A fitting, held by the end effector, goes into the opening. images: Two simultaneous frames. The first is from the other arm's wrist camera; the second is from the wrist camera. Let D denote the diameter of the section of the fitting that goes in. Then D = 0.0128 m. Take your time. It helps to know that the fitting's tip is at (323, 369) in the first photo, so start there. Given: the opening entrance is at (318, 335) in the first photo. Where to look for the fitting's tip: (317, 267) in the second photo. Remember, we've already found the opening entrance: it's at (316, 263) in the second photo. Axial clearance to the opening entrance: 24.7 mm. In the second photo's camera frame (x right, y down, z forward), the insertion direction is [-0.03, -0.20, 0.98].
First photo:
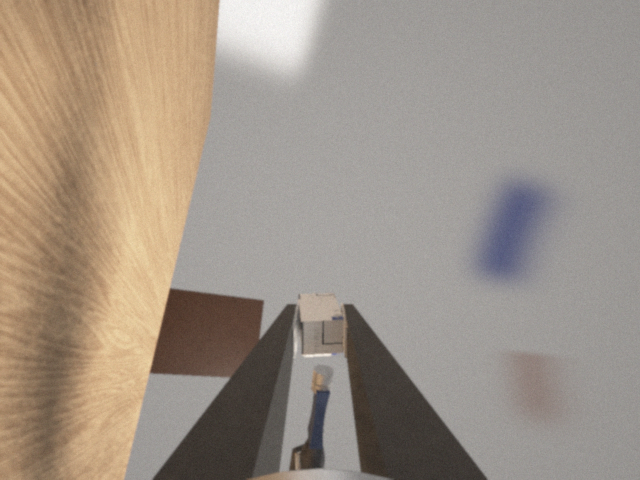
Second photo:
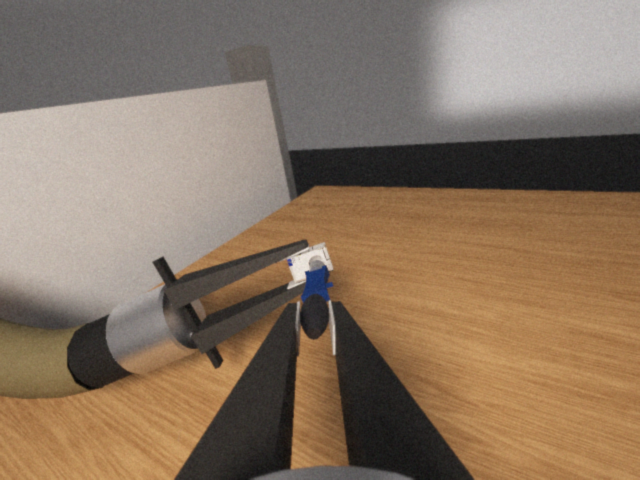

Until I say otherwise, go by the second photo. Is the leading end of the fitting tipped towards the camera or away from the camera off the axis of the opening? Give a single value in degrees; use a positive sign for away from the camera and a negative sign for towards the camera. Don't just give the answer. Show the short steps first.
Leading end at (317, 267)
50 mm back along its center line: (315, 301)
If it were straight, that would be at (319, 289)
The difference has a component of 11.1 px away from the camera
At about 1.53 px/mm, that's 11.1 / 1.53 = 7.3 mm
Its rear end leans asin(7.3 / 50) = 8° that way, so its leading end points towards the camera
So: -8
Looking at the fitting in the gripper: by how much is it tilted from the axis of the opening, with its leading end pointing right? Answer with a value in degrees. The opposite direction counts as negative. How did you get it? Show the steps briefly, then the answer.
Leading end at (317, 267)
50 mm back along its center line: (315, 301)
If it were straight, that would be at (319, 289)
The difference has a component of 4.8 px left
At about 1.62 px/mm, that's 4.8 / 1.62 = 3.0 mm
Its rear end leans asin(3.0 / 50) = 3° that way, so its leading end points right
So: +3
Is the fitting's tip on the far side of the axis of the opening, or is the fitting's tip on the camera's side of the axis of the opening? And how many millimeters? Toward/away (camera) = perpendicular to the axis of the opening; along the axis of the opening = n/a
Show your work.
The second photo: leading end at (317, 267), opening at (316, 263)
The first photo: leading end at (323, 369), opening at (318, 335)
Let g be the gap along the axis, d the offset away from the second photo's camera, and s the offset to the right in the second photo
s ≈ 0.2 mm
In the second photo it looks 3.2 mm out along the axis: 0.27 g + 0.96 d = 3.2
In the first photo it looks 20.7 mm out along the axis: 0.86 g + 0.17 d - 0.47 s = 20.7
Solving: g = 24.9 mm, d = -3.7 mm
So: 3.7 mm to the camera's side
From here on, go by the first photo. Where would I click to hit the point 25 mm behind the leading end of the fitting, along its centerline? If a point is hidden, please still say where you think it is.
(318, 406)
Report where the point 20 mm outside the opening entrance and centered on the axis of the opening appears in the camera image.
(318, 364)
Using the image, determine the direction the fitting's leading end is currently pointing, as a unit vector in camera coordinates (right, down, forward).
[0.12, -0.98, -0.14]
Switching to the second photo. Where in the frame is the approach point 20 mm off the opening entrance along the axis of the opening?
(317, 269)
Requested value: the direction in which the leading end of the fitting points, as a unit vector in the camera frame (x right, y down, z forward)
[0.02, -0.35, 0.94]
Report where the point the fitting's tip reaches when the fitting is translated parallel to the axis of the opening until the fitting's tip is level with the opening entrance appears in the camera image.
(316, 259)
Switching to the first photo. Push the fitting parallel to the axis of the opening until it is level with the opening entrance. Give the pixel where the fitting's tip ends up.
(324, 334)
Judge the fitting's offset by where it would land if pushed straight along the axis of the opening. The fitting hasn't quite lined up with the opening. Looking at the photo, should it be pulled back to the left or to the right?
It should be pulled back to the left.
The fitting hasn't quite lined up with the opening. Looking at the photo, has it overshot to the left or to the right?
It has overshot to the right.
